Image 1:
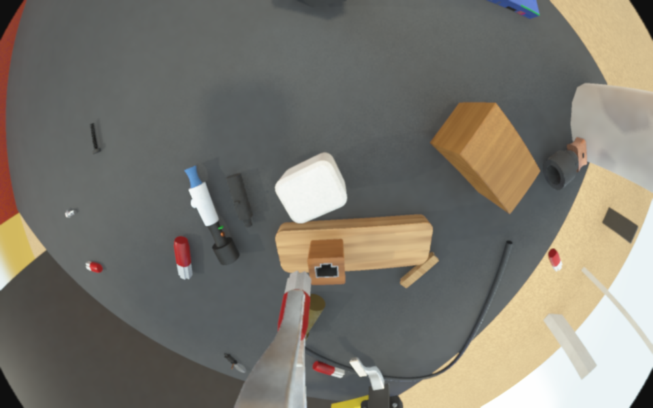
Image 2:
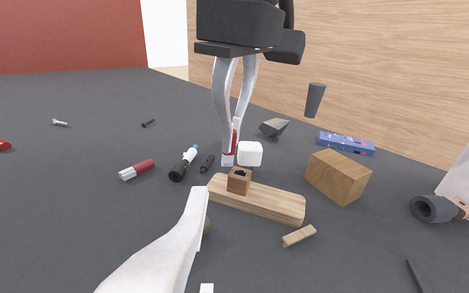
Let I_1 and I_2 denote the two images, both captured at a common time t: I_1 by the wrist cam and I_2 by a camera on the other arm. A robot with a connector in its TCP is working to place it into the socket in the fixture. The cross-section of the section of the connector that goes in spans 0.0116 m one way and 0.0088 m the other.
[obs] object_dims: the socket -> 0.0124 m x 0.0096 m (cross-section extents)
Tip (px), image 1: [299, 278]
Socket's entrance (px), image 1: [326, 272]
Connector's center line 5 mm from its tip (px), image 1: [298, 284]
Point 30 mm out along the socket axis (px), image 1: [324, 311]
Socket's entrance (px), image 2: [240, 173]
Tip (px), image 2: [226, 164]
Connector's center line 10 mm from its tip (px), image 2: [227, 156]
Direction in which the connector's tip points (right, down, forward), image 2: [-0.10, 0.86, 0.50]
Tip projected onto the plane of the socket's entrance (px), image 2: [226, 169]
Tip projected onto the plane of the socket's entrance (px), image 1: [300, 271]
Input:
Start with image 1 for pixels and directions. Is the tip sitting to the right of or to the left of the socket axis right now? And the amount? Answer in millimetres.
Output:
Left, 14.9 mm
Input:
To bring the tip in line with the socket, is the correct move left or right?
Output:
Right
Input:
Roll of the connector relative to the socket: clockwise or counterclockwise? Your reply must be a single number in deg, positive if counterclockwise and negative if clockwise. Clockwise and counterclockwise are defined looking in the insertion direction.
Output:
25.2
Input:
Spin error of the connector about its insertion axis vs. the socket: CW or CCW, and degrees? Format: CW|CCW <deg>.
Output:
CCW 25.2
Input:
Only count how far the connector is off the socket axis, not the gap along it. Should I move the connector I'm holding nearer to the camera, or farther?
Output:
I should move it nearer.
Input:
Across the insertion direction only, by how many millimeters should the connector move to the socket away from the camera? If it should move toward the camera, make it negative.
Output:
-2.5 mm
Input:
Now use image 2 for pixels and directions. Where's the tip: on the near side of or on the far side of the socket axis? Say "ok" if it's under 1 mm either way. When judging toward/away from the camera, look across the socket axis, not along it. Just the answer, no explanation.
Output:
Far side
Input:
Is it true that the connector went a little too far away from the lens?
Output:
Yes
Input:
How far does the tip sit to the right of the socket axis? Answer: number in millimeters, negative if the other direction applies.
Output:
-14.3
